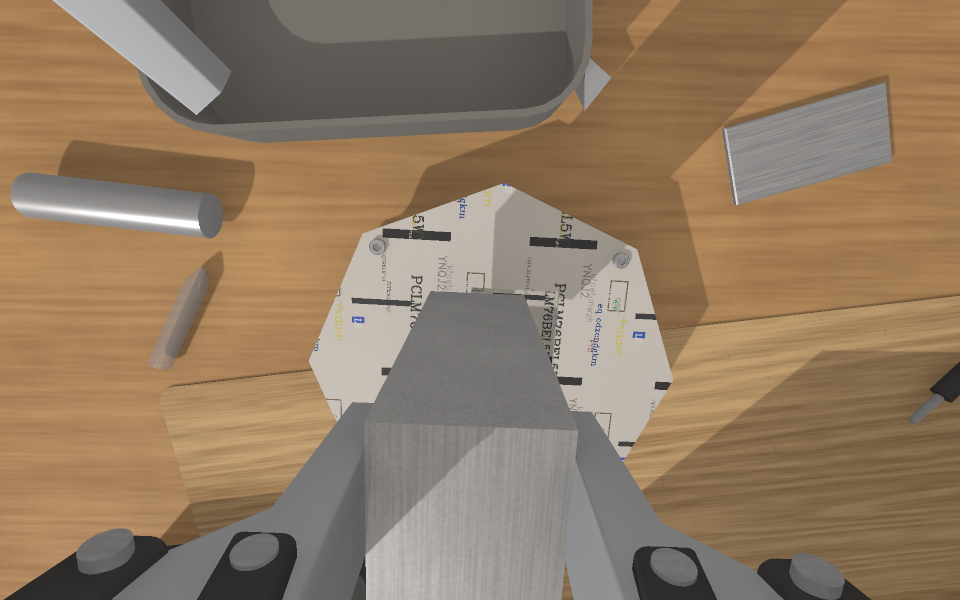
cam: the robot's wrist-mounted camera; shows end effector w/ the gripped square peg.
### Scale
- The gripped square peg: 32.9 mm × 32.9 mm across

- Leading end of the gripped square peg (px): (475, 337)
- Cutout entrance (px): (512, 332)
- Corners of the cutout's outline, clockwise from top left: (471, 287), (559, 292), (551, 375), (467, 370)
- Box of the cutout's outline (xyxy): [467, 287, 559, 375]
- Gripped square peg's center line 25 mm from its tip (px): (474, 362)
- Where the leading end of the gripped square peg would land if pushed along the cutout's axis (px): (476, 317)
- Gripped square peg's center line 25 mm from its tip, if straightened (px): (474, 362)

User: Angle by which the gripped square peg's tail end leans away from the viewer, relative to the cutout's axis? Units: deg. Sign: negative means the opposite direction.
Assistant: 0

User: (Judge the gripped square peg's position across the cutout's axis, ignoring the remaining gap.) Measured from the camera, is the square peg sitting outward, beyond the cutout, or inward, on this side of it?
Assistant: Inward

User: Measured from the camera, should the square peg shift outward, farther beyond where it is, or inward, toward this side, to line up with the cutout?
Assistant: Outward
